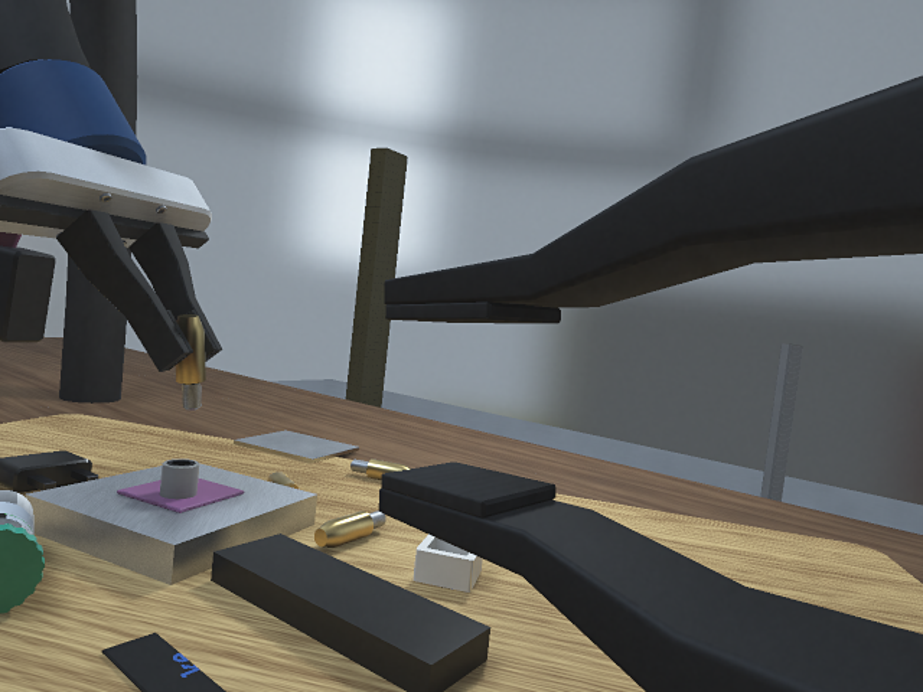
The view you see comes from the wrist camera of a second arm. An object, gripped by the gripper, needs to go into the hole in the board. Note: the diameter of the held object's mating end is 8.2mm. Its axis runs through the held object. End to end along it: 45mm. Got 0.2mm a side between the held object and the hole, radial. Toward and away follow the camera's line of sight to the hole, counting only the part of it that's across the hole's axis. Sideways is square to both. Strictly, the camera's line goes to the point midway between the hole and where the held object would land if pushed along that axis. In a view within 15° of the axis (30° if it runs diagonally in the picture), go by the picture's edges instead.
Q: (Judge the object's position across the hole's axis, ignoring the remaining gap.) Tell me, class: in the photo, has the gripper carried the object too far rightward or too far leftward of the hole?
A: It has carried it too far rightward.

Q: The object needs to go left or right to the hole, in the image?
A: Left

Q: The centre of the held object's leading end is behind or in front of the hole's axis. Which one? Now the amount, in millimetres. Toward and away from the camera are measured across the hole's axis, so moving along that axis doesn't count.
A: Hard to tell from this view: probably between 6.0 mm in front and 5.0 mm behind. A closer look or another angle would help.

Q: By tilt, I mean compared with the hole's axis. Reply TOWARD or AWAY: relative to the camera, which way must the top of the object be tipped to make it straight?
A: AWAY

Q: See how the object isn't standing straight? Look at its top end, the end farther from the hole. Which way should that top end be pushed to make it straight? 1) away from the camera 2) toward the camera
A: 1

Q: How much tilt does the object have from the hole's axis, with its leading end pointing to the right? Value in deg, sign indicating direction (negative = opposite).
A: 7
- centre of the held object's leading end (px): (192, 408)
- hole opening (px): (181, 463)
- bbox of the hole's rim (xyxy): [171, 460, 190, 465]
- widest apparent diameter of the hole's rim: 20 px
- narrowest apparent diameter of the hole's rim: 5 px
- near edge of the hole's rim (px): (180, 465)
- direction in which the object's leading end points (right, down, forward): [-0.05, 0.97, 0.22]
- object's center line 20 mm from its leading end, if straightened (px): (196, 366)
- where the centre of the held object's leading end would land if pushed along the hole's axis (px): (187, 464)
